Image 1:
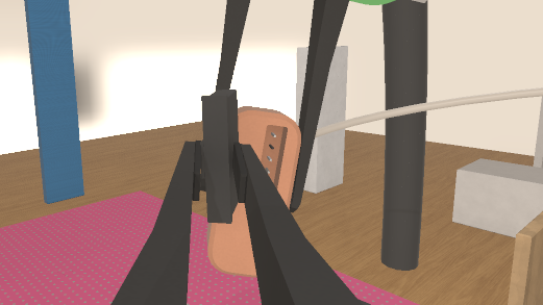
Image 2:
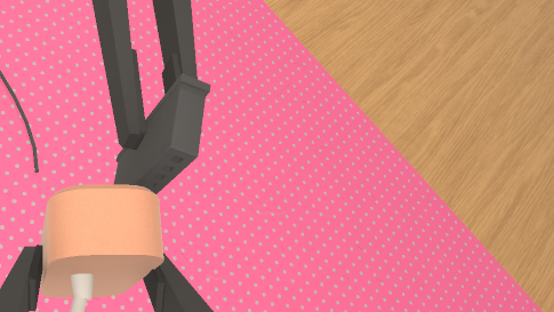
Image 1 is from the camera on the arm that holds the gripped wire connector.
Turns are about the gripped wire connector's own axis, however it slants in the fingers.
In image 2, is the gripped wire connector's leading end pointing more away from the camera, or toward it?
Toward
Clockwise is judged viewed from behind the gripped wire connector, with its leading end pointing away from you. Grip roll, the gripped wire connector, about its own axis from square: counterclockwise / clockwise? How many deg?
Counterclockwise, 6 deg
